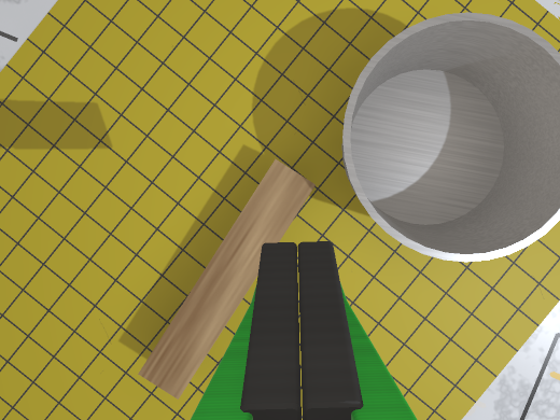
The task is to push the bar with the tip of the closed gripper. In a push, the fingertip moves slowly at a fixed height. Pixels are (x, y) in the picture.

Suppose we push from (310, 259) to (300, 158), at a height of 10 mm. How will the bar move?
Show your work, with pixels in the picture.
In the picture, it goes mostly up.
The center of mass is at (230, 273).
The push's line passes right of the center of mass.
Pushing up, right of the center of mass, turns it counterclockwise.
Answer: It slides, and turns counterclockwise by about 15° (seen from above).
